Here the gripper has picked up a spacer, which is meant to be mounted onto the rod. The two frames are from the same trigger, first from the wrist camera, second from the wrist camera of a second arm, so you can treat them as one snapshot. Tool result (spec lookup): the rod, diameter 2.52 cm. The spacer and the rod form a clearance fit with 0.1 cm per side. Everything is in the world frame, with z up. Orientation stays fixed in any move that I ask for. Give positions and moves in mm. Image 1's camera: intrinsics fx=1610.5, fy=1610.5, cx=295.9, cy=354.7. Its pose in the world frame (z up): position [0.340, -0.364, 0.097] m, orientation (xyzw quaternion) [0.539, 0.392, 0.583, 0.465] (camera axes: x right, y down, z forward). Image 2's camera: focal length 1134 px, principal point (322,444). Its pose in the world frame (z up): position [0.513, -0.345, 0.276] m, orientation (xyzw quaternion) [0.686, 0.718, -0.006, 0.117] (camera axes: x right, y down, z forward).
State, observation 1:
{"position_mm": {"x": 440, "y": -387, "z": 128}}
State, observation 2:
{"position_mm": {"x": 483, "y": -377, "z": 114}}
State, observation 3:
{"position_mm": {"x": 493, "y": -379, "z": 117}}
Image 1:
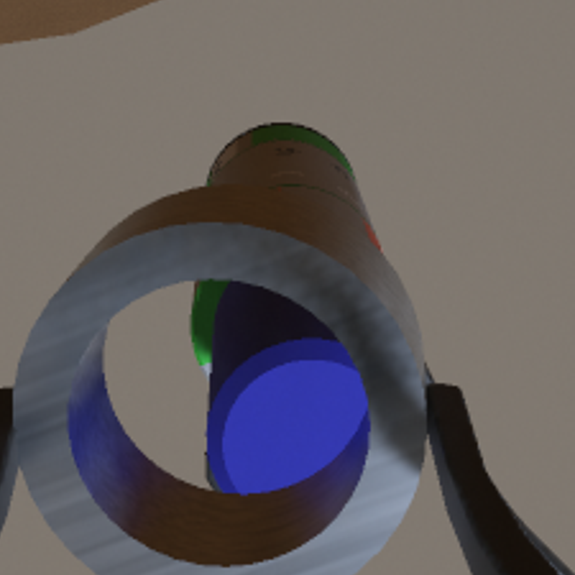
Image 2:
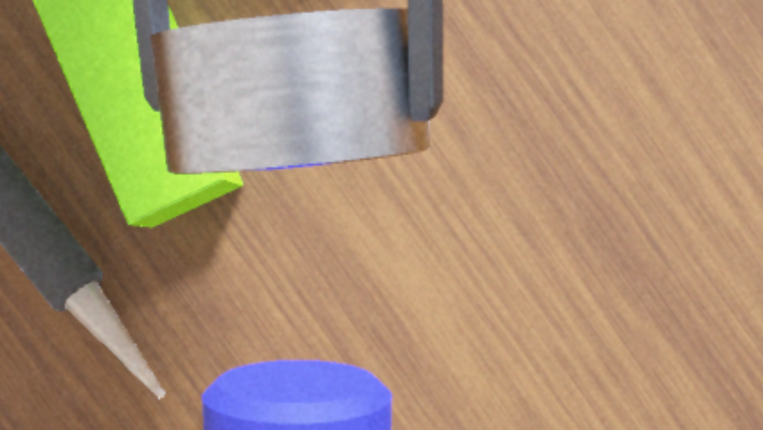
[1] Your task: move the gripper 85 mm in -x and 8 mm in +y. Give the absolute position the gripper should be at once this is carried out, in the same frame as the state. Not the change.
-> {"x": 408, "y": -371, "z": 117}

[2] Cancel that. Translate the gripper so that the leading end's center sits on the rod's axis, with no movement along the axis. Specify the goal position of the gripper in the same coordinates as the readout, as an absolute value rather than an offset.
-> {"x": 496, "y": -375, "z": 136}
